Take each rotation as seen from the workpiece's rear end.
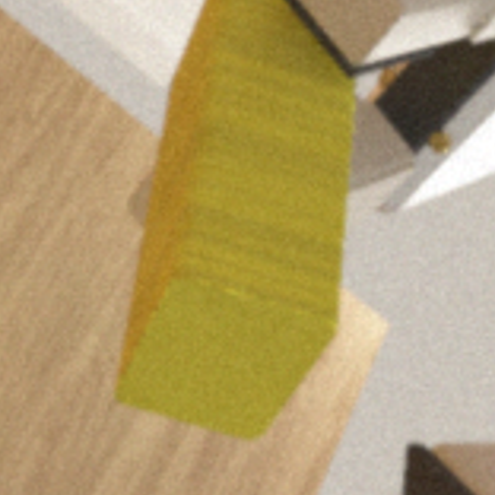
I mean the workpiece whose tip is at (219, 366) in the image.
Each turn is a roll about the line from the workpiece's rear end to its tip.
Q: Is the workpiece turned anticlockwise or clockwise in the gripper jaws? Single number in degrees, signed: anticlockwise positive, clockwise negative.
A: -12
